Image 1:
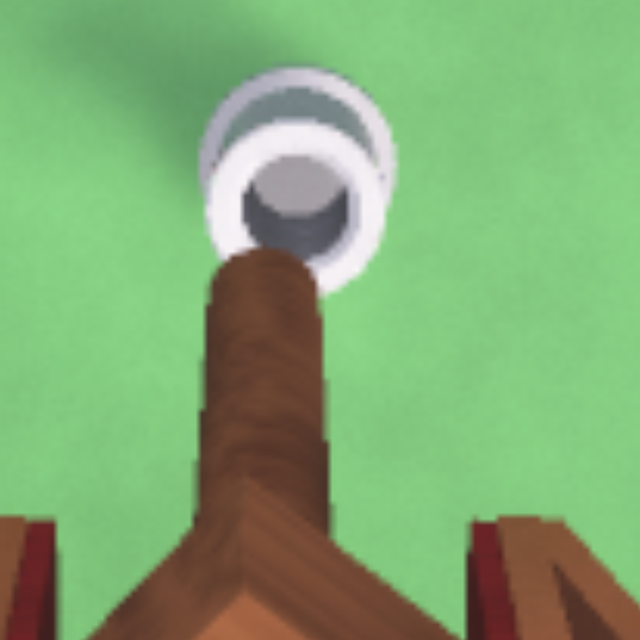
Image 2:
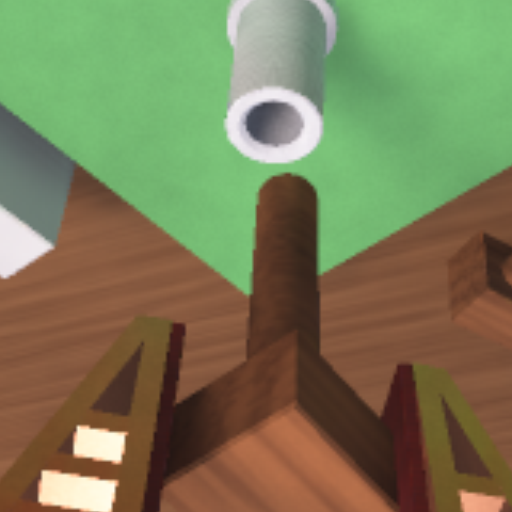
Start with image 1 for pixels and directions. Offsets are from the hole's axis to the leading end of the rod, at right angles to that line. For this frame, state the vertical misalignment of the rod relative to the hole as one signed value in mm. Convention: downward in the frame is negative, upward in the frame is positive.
-4.2 mm
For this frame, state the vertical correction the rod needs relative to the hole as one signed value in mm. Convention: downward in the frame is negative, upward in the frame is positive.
+4.2 mm
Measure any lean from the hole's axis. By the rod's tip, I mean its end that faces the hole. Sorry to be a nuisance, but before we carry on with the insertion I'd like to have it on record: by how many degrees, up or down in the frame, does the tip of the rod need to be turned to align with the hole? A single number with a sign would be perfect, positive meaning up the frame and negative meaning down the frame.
-14°
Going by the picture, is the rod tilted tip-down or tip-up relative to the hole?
tip-up
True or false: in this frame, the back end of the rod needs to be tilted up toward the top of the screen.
True
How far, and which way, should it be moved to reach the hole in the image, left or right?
2.5 mm right
